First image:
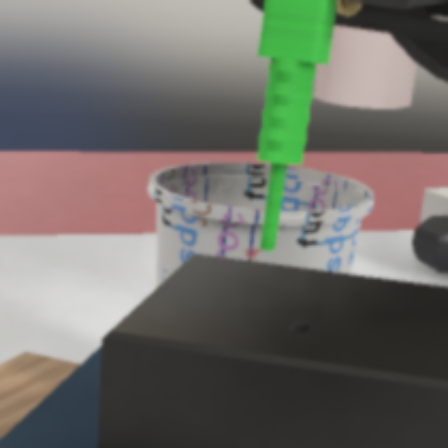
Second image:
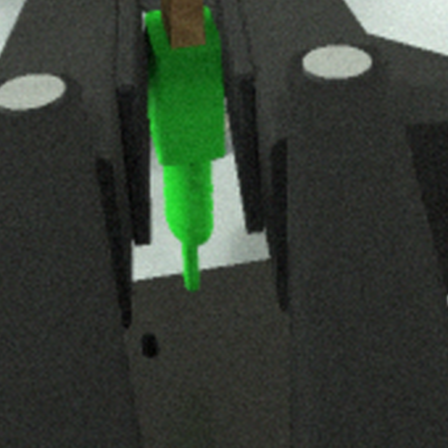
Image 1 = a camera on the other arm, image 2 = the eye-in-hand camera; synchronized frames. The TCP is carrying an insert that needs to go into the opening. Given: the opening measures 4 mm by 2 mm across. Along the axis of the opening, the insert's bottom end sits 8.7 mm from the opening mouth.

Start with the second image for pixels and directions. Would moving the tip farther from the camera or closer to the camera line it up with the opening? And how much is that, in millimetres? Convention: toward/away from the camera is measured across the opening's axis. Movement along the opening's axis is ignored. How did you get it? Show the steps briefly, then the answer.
The second image: tip at [191, 280], opening at [149, 344]
The first image: tip at [267, 249], opening at [300, 326]
Let g be the gap along the axis, d the offset away from the second image's camera, and s the offset to the right in the second image
s ≈ 5.1 mm
In the second image it looks 6.5 mm out along the axis: 0.74 g + 0.67 d - 0.02 s = 6.5
In the first image it looks 8.6 mm out along the axis: 0.95 g - 0.28 d + 0.08 s = 8.6
Solving: g = 8.7 mm, d = 0.2 mm
Answer: Closer, 0.2 mm
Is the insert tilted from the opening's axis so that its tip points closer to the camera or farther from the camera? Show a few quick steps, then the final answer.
If it were straight, the insert would be seen about 51° from end-on
It's seen about 43° from end-on
Its upper end leans 51 - 43 = 8° closer to the camera, so its tip points farther from the camera
Answer: Farther
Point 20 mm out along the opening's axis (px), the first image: [320, 156]
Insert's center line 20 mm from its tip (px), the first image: [292, 70]
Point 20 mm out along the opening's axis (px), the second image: [141, 201]
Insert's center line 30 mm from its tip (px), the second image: [183, 65]
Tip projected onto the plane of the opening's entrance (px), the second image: [193, 339]
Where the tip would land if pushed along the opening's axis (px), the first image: [260, 319]
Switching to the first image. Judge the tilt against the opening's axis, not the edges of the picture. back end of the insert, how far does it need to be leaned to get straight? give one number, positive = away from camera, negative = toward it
-7°
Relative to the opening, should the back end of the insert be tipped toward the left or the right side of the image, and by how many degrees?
Toward the left side, 2 degrees
